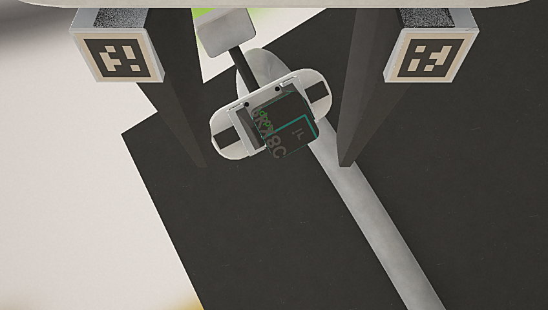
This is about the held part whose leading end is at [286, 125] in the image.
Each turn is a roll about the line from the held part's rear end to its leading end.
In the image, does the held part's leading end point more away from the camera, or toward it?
Toward
